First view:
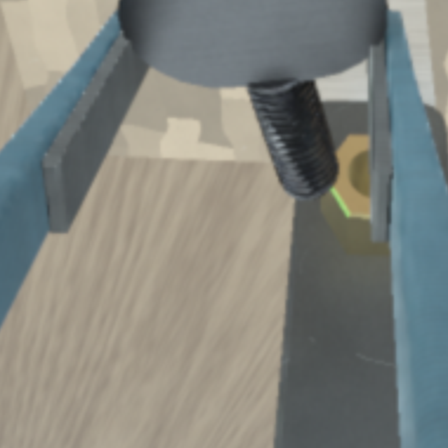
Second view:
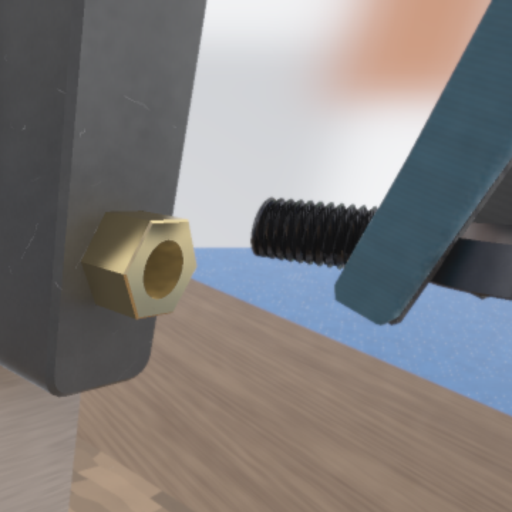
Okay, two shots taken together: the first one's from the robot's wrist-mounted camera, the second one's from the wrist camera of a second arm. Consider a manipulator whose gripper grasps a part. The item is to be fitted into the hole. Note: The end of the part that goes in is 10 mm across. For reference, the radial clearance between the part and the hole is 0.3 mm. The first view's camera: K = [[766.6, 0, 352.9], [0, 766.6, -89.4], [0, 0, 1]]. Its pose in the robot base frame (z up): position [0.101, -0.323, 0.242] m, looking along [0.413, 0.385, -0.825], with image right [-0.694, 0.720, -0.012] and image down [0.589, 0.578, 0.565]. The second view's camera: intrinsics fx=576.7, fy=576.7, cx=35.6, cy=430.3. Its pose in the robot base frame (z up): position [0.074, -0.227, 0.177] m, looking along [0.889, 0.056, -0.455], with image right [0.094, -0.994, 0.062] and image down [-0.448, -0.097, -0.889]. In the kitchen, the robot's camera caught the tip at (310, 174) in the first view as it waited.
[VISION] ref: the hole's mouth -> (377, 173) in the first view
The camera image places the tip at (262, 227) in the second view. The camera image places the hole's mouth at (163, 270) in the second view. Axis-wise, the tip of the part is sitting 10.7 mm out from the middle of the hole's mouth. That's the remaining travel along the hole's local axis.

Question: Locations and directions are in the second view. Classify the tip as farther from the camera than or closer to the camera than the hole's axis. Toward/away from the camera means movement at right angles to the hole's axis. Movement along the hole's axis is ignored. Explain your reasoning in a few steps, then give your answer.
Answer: The second view: tip at (262, 227), hole at (163, 270)
The first view: tip at (310, 174), hole at (377, 173)
Let g be the gap along the axis, d the offset away from the second view's camera, and s the offset downward in the second view
s ≈ -10.4 mm
In the second view it looks 13.9 mm out along the axis: 0.78 g + 0.63 d + 0.04 s = 13.9
In the first view it looks -10.6 mm across the axis (right is positive): -0.99 d + 0.11 s = -10.6
Solving: g = 10.6 mm, d = 9.6 mm
=> farther
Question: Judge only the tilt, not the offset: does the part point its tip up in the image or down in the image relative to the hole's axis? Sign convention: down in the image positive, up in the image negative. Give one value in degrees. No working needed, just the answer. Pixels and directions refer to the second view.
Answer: 3
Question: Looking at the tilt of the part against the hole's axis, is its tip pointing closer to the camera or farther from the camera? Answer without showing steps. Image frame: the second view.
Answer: closer
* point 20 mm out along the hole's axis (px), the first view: (382, 94)
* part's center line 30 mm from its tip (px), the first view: (267, 41)
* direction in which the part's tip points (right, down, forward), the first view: [0.16, 0.80, 0.58]
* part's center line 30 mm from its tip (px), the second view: (469, 251)
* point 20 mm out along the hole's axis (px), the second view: (260, 296)
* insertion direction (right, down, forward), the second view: [-0.60, -0.40, 0.69]
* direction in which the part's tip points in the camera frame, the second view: [-0.74, -0.32, 0.59]
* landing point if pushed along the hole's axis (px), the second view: (212, 218)
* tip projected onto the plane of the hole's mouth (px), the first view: (310, 214)
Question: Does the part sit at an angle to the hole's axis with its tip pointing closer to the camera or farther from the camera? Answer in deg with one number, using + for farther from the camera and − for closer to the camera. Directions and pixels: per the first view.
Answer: 2
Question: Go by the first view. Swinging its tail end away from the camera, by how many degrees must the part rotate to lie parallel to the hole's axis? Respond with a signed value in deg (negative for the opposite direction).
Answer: 2
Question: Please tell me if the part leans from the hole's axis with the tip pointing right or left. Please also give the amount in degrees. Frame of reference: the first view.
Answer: right, 11°
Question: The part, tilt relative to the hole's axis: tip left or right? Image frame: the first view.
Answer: right
